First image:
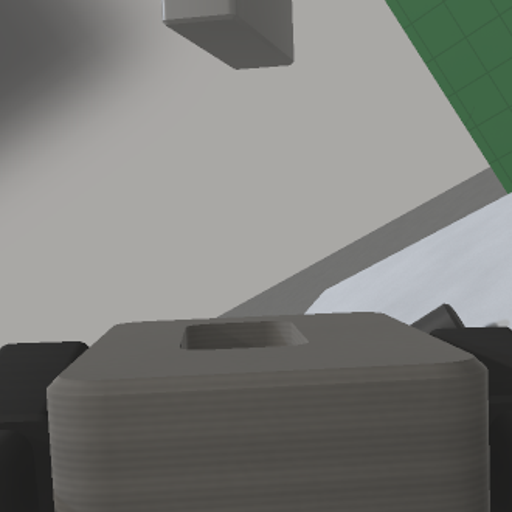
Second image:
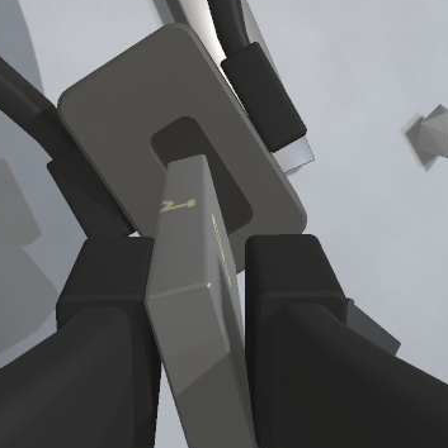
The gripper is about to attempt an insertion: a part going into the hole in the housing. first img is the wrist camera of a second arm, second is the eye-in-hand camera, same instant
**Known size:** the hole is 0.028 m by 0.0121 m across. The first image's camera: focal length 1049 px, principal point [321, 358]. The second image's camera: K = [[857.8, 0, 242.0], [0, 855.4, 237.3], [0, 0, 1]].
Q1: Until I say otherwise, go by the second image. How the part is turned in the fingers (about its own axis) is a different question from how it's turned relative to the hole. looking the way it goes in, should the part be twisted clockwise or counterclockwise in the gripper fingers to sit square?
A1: clockwise
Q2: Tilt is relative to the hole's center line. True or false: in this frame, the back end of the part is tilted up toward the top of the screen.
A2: False
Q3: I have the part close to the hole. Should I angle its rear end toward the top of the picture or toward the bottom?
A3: Top
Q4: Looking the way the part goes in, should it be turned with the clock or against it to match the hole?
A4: Against it
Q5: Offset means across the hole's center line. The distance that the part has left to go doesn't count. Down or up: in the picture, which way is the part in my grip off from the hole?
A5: down
